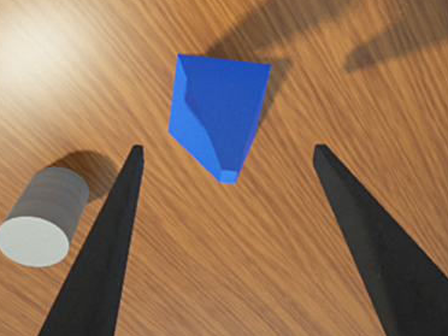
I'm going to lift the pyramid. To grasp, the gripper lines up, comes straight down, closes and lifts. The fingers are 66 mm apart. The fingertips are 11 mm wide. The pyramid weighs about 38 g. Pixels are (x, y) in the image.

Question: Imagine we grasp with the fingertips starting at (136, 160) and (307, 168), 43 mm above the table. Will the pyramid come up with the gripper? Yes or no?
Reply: Yes
